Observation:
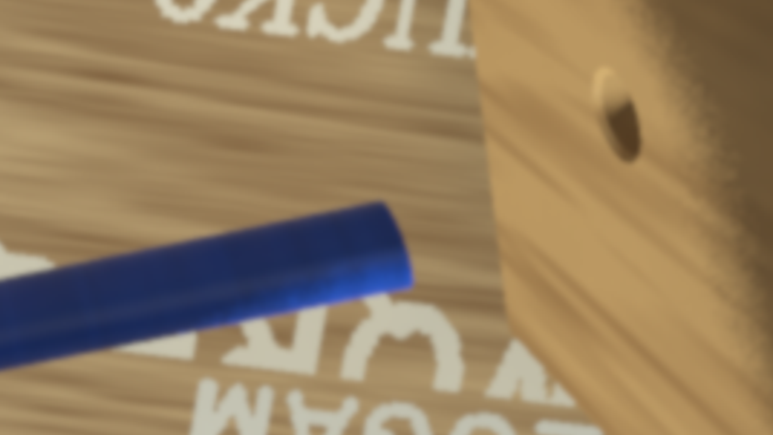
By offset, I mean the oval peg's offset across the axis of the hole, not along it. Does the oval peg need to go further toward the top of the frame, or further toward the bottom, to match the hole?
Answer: Further toward the top
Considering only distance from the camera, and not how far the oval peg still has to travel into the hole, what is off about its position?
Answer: It is too close to the camera
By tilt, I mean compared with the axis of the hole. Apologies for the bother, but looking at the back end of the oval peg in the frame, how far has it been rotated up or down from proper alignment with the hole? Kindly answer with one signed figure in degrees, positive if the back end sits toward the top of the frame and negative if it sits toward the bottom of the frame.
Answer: -2°
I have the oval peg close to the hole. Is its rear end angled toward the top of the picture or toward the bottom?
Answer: Bottom
